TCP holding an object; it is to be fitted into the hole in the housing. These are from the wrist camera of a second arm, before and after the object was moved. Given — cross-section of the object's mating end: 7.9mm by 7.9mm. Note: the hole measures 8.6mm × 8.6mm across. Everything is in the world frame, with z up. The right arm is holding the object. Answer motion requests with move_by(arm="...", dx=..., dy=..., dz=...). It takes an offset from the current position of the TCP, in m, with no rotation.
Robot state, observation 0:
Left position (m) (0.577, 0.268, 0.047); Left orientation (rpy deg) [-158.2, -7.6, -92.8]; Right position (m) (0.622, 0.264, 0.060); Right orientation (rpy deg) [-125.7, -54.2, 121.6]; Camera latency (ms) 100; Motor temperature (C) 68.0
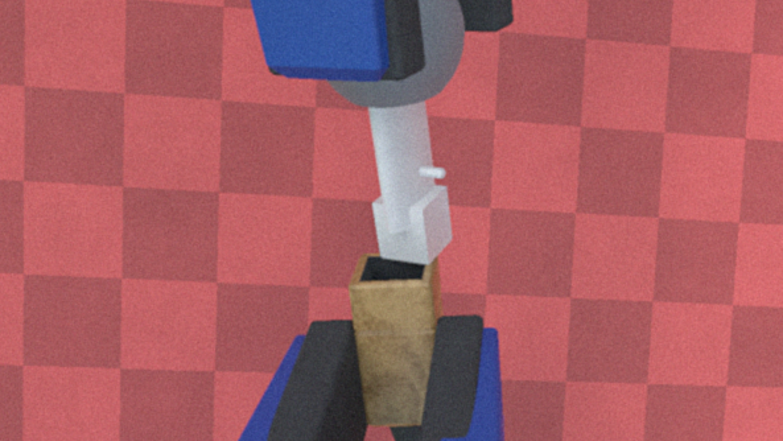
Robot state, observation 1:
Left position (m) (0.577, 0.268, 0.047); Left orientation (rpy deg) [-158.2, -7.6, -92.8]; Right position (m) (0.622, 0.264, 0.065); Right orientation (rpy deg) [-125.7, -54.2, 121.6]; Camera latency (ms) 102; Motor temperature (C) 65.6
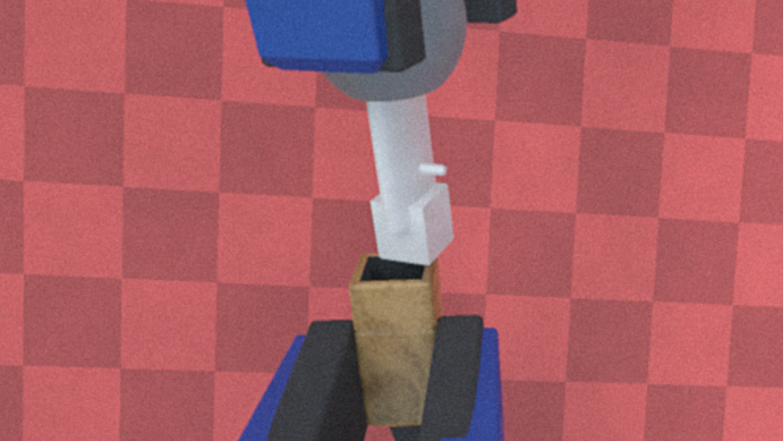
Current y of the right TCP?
0.264 m
